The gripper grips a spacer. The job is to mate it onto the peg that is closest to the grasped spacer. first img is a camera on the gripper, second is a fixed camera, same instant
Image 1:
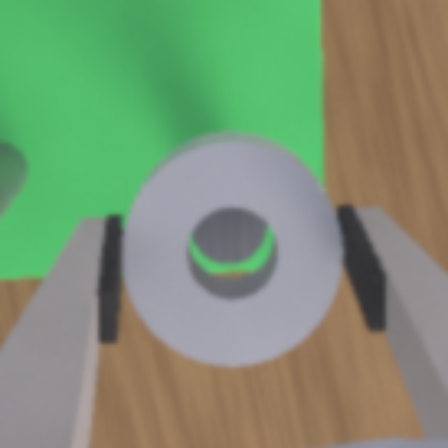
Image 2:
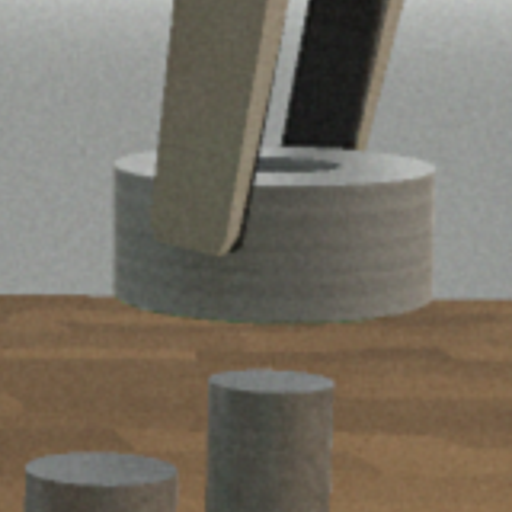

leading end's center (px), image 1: (231, 235)
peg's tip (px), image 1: (228, 225)
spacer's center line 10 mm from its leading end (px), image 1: (232, 248)
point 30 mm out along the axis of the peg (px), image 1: (239, 268)
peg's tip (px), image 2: (271, 381)
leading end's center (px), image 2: (271, 295)
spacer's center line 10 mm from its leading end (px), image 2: (273, 195)
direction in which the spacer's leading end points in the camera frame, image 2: [-0.01, 0.99, 0.14]
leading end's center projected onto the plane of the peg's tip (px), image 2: (269, 381)
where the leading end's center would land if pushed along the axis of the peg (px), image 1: (228, 224)

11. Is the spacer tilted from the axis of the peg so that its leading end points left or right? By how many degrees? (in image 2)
right, 1°

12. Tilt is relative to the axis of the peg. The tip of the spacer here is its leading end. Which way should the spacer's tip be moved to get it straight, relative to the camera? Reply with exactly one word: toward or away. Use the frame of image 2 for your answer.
toward

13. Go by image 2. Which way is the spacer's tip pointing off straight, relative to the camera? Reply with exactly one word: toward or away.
away
